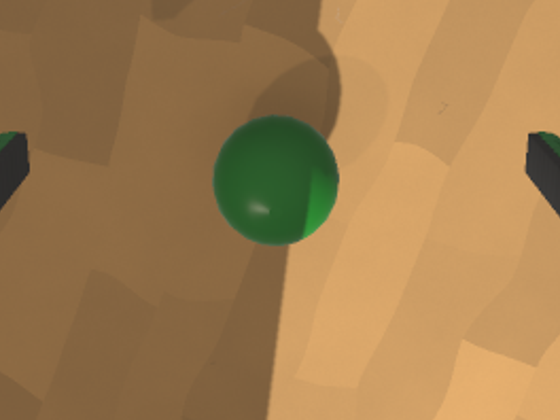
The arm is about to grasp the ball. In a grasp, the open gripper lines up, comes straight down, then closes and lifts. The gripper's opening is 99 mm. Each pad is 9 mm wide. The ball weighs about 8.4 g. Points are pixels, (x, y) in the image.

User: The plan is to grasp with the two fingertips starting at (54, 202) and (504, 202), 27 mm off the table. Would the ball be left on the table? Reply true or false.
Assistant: true
